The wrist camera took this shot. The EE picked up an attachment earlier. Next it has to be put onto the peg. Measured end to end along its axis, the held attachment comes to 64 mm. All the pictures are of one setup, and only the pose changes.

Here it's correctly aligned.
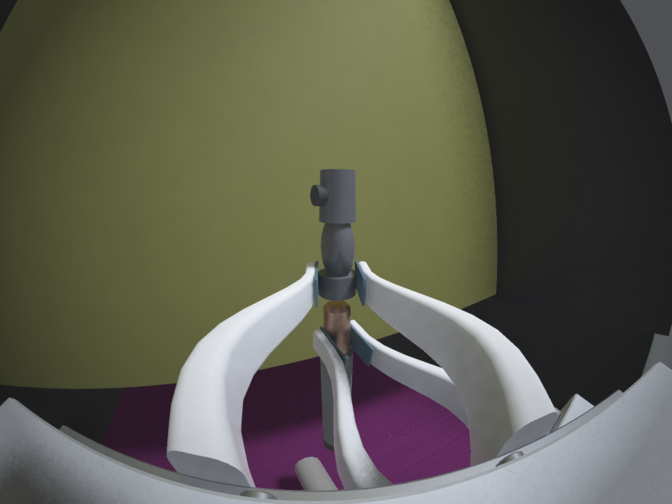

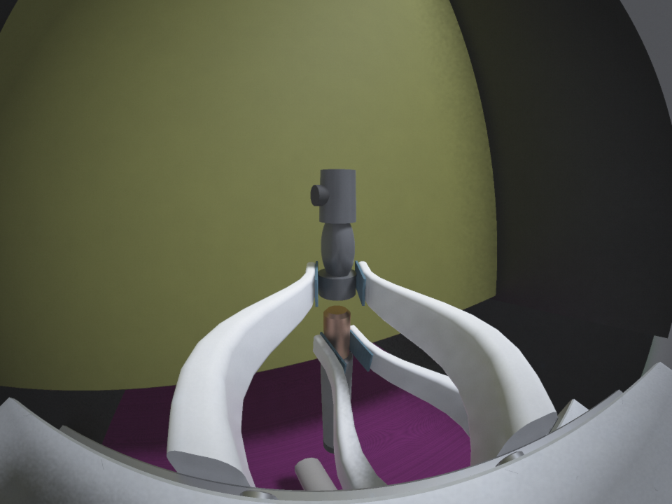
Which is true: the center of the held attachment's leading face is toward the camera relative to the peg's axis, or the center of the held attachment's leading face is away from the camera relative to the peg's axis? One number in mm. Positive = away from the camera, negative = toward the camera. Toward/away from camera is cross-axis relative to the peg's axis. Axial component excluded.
0

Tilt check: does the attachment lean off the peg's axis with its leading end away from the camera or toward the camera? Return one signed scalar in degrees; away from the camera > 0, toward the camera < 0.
0

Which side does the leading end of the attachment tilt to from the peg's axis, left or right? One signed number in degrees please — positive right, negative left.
0
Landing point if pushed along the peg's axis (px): (336, 309)
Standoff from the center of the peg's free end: 10 mm

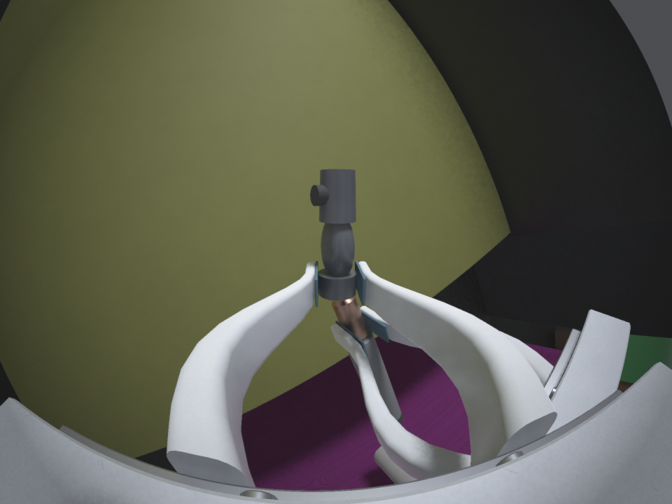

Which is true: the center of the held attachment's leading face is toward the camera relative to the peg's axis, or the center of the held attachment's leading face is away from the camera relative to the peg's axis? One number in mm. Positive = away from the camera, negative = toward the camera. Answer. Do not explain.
-15

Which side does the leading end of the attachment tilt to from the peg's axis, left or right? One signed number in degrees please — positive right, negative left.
-20
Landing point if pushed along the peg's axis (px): (343, 308)
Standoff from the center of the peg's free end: 10 mm

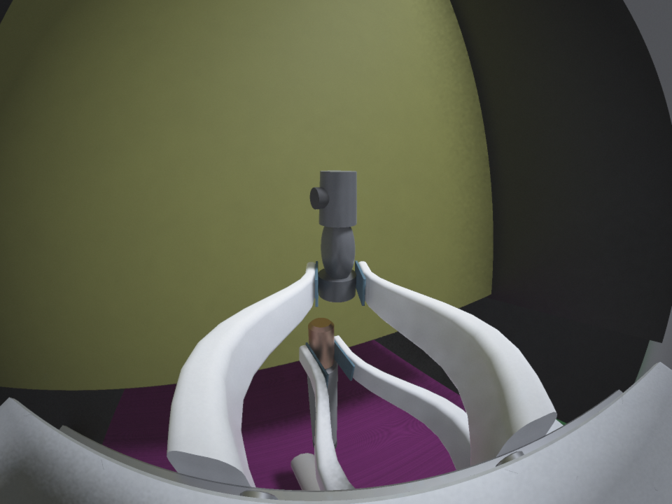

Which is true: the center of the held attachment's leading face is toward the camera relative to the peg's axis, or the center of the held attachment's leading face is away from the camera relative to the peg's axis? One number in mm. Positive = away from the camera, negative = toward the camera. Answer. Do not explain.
-2

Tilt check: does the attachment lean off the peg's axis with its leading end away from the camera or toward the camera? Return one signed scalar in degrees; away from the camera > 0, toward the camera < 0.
3

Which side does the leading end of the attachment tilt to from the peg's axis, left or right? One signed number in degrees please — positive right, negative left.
0
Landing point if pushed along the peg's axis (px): (336, 323)
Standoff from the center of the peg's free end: 19 mm

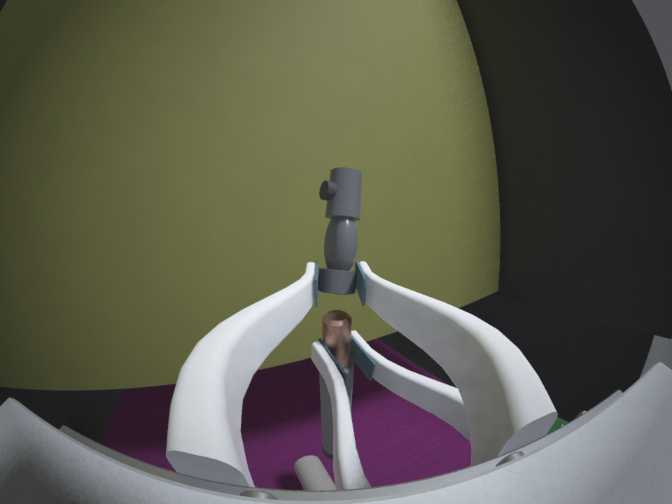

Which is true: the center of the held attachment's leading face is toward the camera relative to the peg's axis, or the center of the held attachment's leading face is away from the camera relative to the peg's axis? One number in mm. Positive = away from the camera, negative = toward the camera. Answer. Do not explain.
10

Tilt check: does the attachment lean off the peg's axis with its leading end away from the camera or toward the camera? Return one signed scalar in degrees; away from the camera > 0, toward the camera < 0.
-17

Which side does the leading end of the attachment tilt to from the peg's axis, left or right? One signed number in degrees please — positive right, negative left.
-4
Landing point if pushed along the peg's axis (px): (336, 306)
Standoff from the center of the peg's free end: 9 mm

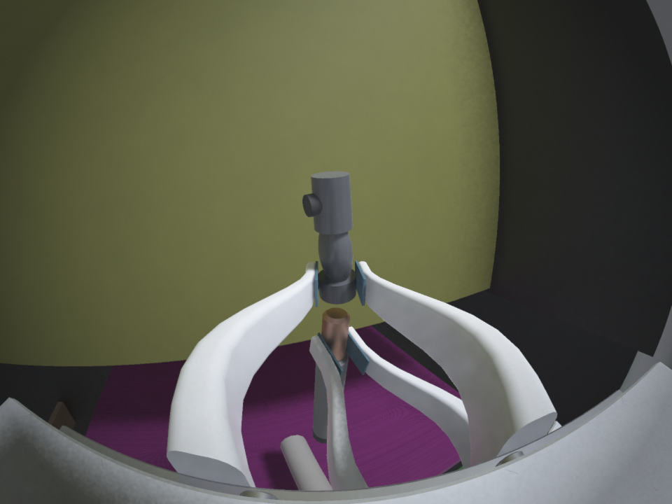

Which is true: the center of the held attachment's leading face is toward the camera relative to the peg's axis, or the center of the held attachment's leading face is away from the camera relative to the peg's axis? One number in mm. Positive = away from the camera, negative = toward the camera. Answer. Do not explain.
6

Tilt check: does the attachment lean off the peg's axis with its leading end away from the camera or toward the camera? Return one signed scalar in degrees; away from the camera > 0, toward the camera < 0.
7

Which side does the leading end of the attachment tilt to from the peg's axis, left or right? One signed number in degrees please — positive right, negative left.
7
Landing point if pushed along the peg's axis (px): (336, 307)
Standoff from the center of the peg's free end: 9 mm

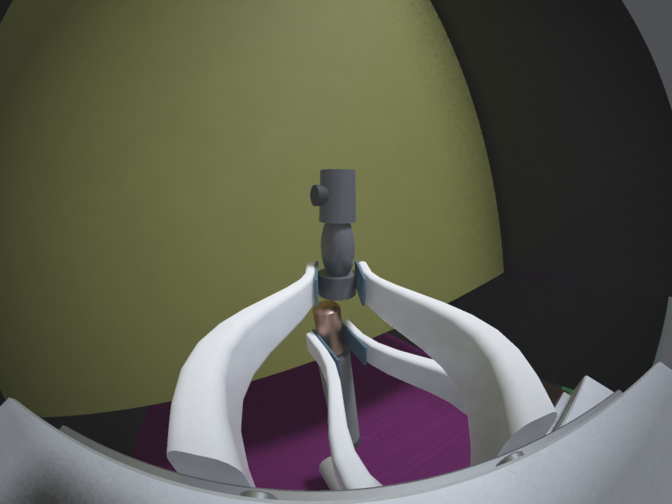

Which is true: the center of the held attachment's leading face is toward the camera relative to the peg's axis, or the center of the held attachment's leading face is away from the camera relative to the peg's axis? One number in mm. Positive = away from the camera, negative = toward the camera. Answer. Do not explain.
2

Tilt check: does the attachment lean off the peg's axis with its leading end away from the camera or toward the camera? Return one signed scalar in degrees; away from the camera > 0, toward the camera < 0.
0

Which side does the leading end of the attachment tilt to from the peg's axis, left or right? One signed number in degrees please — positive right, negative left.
-7
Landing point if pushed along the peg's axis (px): (338, 301)
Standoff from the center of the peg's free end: 5 mm

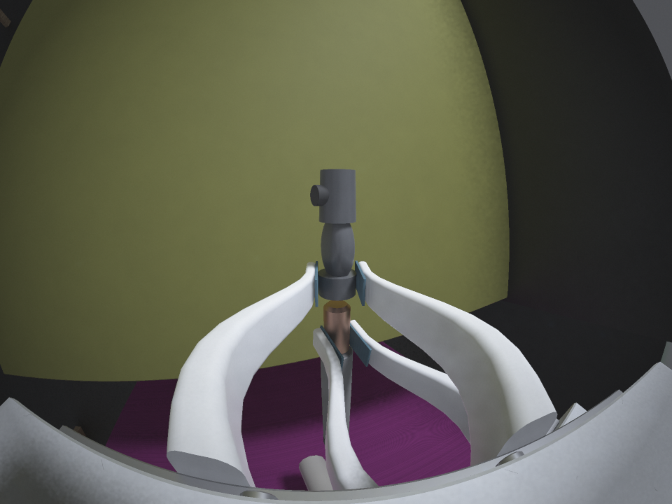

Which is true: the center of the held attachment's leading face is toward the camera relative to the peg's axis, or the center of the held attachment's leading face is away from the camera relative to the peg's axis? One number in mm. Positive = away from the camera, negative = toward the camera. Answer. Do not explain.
-2

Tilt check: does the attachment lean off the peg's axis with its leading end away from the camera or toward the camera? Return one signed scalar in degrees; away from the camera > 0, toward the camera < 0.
0

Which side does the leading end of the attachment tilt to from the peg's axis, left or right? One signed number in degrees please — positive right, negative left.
0
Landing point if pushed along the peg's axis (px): (337, 305)
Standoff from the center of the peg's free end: 7 mm
